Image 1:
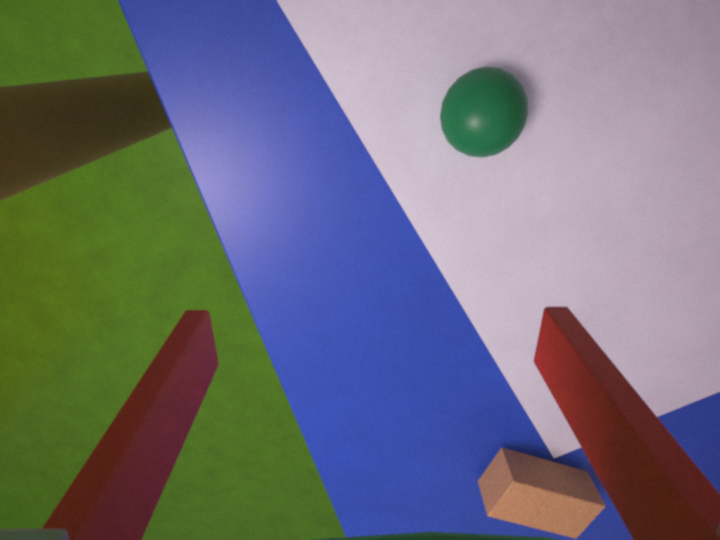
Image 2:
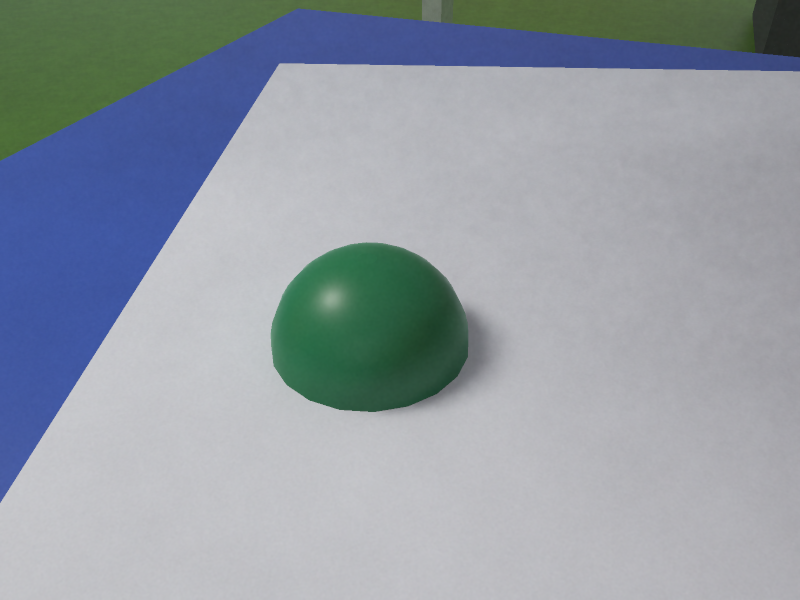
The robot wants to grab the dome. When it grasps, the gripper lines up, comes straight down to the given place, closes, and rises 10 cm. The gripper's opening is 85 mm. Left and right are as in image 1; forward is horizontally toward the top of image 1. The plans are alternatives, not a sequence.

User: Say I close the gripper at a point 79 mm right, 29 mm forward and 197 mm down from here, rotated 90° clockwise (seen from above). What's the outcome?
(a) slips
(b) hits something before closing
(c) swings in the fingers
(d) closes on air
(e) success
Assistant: a

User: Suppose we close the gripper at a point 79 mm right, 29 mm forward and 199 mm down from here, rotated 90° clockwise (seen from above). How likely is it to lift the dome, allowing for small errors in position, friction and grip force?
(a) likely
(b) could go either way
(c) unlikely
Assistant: c

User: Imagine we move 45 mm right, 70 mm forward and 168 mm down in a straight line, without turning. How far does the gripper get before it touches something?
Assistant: All the way

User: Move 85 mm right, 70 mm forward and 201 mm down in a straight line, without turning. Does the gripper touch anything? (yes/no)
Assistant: no
